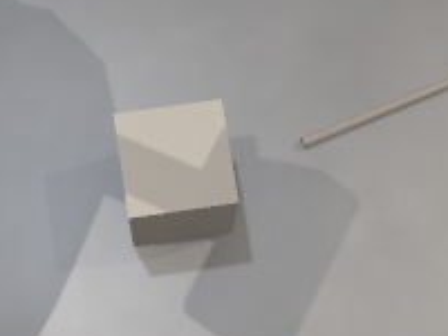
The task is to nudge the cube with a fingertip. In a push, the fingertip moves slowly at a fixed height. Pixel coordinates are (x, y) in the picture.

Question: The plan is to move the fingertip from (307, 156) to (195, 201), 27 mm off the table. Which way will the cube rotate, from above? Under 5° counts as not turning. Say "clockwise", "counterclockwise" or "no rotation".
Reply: clockwise

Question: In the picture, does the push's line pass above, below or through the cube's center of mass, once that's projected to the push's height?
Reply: Below it

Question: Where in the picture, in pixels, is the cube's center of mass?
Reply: (175, 176)

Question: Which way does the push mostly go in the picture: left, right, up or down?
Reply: left
